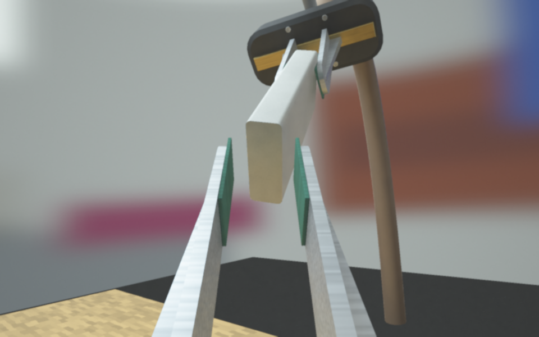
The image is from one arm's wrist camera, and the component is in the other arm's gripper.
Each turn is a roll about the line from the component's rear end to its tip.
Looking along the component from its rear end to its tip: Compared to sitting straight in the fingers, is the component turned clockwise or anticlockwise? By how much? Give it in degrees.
anticlockwise, 18 degrees
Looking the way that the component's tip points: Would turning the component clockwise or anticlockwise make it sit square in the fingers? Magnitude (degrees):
clockwise, 18 degrees
